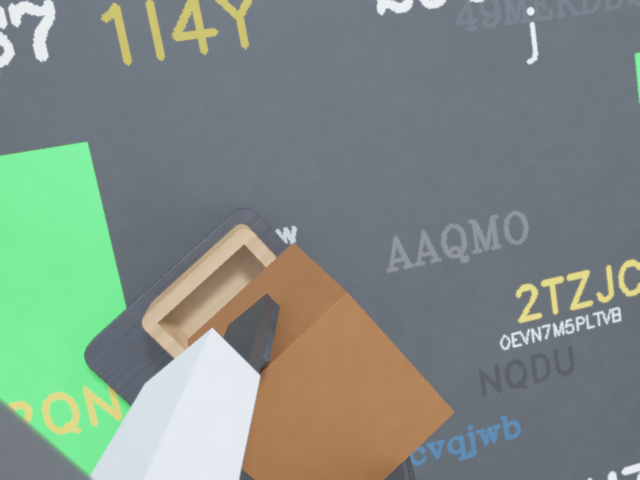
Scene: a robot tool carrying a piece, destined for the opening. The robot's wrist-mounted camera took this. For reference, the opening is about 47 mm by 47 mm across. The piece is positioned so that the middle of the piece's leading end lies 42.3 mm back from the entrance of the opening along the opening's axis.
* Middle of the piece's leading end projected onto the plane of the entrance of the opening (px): x=274, y=307
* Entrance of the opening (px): x=240, y=323
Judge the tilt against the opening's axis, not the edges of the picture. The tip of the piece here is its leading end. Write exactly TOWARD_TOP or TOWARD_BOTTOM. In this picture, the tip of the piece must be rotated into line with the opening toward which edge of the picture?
TOWARD_BOTTOM
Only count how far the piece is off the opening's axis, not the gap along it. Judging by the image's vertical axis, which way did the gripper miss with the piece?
Up
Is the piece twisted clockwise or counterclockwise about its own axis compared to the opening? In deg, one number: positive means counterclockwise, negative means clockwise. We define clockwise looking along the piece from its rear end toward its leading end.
0
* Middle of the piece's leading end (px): x=286, y=336
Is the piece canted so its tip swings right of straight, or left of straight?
Left
